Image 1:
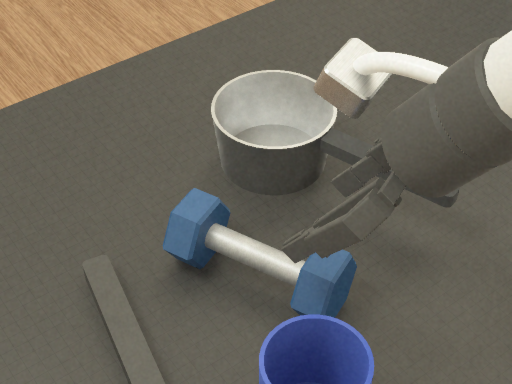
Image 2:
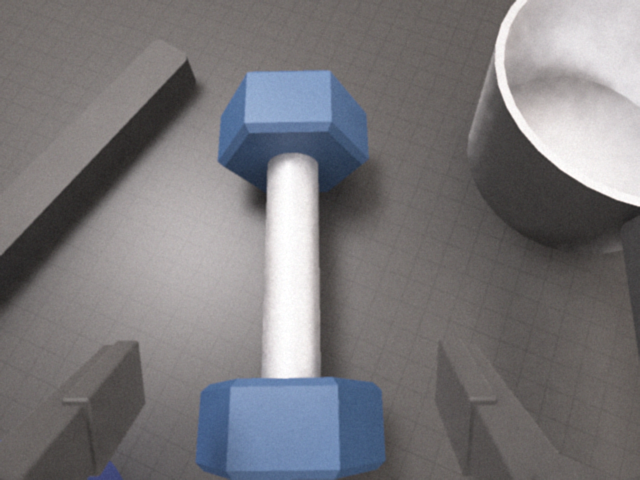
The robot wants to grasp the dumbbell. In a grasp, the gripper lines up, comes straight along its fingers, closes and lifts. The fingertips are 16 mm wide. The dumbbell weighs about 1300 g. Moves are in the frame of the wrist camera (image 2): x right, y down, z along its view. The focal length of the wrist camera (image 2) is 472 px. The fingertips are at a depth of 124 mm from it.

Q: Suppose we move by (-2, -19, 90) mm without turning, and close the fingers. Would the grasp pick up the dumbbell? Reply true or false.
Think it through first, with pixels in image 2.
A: Open fingertips: (212, 275) and (381, 274)
Their height above the table: 25 mm
Way in: clear.
The fingers overlap it by 28 mm from their tips.
Width at the pads: 23 mm
Once gripped, the pads press on it head-on.
Weight: about 1300 g
Center of mass: (292, 265)
The pads can hold that.
Answer: true
